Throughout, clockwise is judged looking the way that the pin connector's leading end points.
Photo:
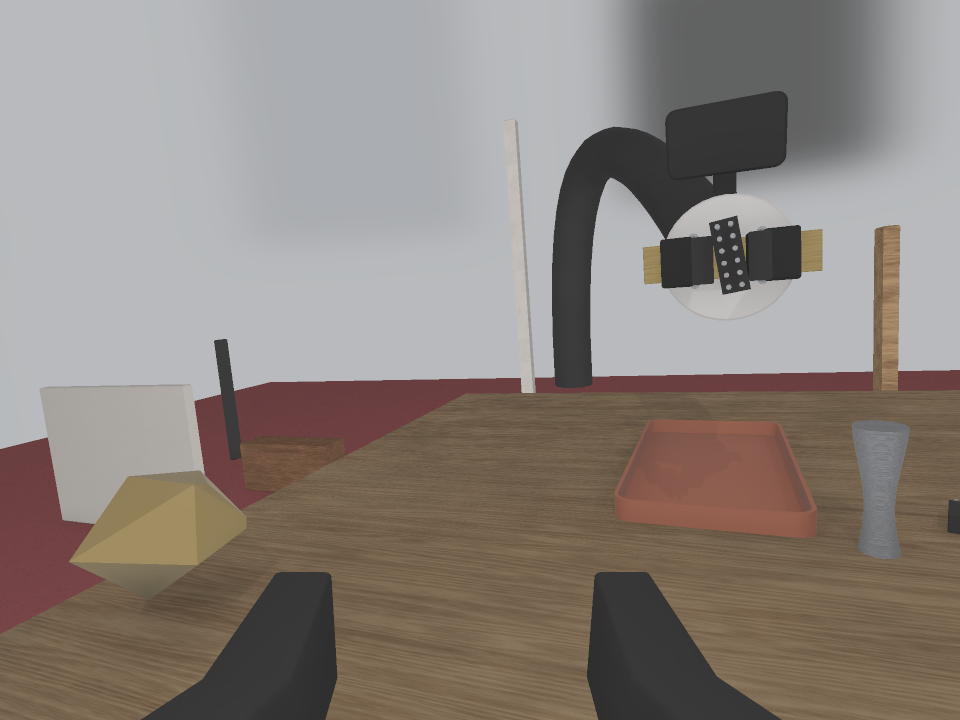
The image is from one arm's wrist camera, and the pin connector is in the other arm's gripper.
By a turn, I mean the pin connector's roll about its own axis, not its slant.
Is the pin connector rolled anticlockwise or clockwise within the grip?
Clockwise
